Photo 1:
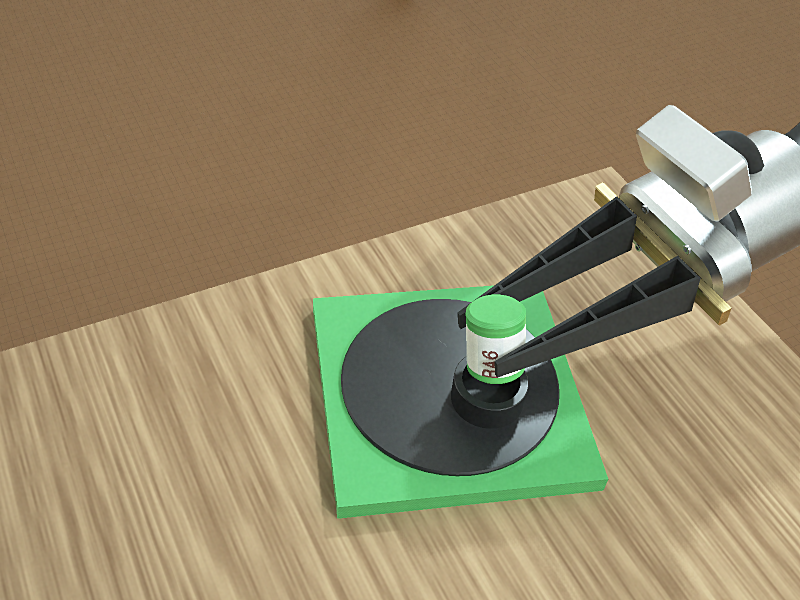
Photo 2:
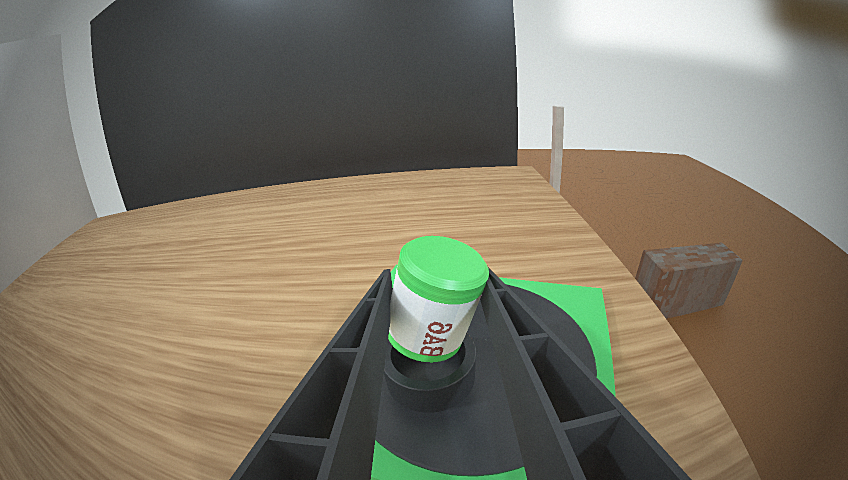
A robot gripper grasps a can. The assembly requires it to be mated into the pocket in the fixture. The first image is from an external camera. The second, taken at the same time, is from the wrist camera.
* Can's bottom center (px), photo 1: (495, 368)
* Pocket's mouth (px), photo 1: (491, 379)
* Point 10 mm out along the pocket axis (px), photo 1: (493, 367)
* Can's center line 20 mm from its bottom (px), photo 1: (495, 337)
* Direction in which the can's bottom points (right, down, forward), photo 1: [0.06, 0.84, 0.54]
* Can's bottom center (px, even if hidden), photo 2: (423, 335)
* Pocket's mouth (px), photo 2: (427, 351)
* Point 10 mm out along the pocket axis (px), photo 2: (426, 334)
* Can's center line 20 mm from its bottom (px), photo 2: (434, 297)
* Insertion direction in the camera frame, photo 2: [0.08, 0.88, 0.47]
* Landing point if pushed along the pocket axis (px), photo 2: (425, 352)
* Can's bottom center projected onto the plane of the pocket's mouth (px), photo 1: (493, 380)
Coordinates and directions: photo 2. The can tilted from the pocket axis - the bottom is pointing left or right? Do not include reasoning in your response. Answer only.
Left
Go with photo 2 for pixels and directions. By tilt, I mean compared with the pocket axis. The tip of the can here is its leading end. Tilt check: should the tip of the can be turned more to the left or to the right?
right
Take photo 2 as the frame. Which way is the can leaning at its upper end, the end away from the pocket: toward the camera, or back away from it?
Toward the camera
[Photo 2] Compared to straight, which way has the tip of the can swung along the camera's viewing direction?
Away from the camera
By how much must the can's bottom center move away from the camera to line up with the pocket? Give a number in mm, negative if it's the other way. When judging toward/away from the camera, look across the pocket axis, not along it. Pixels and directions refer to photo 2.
0
